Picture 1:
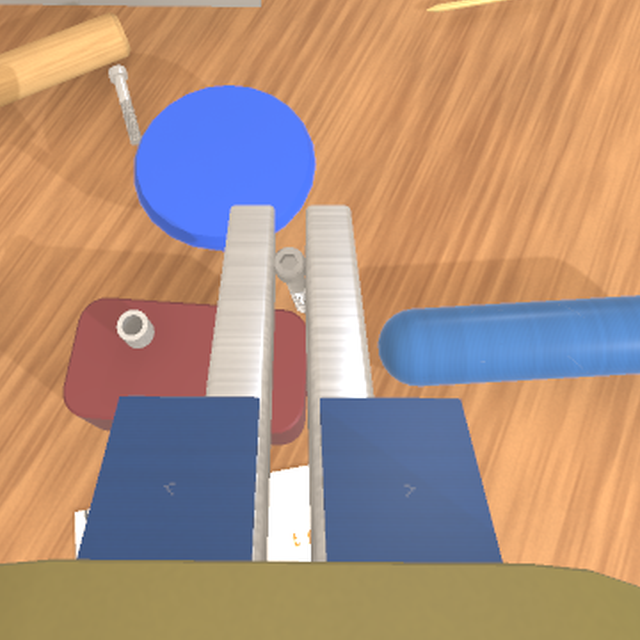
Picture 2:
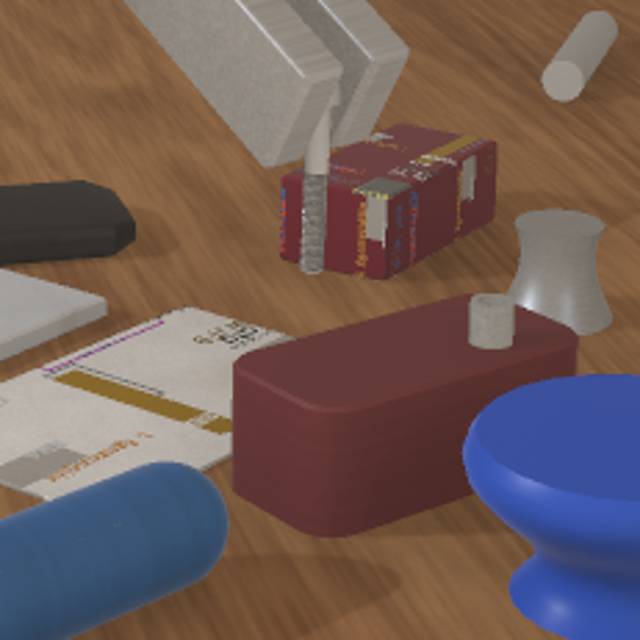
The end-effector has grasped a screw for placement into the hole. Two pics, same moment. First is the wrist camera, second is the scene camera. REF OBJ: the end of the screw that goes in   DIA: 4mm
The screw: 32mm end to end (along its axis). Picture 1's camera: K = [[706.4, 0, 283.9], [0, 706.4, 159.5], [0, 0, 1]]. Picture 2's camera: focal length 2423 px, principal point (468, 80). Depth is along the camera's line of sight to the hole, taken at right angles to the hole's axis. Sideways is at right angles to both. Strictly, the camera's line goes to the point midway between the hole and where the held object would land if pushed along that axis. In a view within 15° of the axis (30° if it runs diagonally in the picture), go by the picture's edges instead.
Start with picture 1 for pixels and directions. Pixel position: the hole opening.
(132, 325)
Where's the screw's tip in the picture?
(304, 304)
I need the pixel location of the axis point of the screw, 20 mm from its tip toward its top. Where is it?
(294, 279)
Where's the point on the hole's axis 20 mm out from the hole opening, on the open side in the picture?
(111, 300)
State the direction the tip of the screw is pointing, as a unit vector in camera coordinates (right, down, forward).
[0.12, 0.44, 0.89]
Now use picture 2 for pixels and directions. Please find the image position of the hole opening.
(492, 300)
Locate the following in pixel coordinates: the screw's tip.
(311, 270)
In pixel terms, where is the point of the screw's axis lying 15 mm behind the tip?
(315, 180)
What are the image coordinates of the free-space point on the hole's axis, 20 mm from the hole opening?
(497, 193)
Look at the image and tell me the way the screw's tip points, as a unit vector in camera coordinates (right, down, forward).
[-0.06, 0.98, 0.18]
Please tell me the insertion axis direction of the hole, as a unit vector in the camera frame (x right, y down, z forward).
[-0.04, 0.96, 0.26]
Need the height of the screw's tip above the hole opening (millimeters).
16
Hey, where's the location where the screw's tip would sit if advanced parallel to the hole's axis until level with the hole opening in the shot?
(309, 360)
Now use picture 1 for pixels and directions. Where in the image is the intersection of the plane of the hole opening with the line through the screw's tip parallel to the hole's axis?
(305, 324)
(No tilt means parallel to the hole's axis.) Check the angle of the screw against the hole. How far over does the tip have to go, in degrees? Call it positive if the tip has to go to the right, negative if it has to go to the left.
-5°
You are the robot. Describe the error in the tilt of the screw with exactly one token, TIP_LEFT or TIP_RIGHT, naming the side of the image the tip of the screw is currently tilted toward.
TIP_RIGHT
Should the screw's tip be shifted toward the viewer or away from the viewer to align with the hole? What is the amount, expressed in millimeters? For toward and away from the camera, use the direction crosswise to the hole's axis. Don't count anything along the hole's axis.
19 mm away
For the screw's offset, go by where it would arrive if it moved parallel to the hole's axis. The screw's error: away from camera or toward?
Toward the camera.
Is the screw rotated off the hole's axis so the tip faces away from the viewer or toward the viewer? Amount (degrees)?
0°
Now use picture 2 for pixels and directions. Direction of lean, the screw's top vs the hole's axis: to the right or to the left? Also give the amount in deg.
1° right
